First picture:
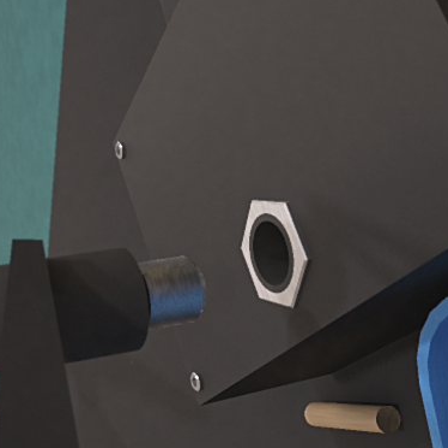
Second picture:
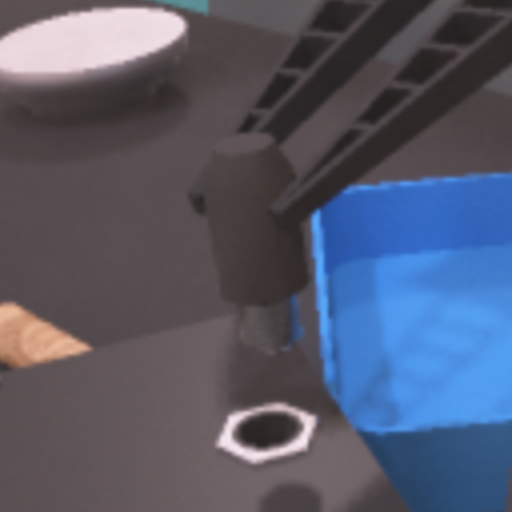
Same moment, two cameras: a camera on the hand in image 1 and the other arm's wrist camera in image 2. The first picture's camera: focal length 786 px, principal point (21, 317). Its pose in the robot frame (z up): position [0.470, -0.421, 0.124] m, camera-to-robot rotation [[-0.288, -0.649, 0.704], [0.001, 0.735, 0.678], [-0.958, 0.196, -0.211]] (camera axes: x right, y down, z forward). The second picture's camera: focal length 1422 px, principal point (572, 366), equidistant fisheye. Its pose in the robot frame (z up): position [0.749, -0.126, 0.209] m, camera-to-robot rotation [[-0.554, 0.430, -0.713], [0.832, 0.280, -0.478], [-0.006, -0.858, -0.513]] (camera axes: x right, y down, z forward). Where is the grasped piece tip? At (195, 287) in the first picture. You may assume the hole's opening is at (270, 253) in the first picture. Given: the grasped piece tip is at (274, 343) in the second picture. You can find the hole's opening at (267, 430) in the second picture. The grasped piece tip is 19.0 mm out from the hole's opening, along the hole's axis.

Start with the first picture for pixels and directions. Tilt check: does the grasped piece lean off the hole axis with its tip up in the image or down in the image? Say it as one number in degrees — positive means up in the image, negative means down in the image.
-2
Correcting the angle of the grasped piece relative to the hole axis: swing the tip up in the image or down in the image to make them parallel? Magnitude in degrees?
2 degrees up
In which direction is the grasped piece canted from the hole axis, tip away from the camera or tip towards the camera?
away
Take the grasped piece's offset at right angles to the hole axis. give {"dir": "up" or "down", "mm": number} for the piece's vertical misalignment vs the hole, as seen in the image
{"dir": "down", "mm": 3.6}
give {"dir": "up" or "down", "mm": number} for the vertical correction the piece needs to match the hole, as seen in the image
{"dir": "up", "mm": 3.6}
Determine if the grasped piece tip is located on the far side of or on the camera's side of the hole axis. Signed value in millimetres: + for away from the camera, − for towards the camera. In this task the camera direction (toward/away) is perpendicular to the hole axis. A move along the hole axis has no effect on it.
-3.9
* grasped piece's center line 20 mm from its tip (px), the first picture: (96, 304)
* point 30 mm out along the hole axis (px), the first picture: (130, 281)
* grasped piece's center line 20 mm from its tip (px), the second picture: (260, 258)
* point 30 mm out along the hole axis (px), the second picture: (251, 308)
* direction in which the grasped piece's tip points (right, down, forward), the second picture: [0.05, 0.87, 0.49]
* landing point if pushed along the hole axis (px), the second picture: (283, 419)
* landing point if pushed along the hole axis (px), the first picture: (284, 269)
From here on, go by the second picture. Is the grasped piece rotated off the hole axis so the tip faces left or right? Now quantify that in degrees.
2 degrees right
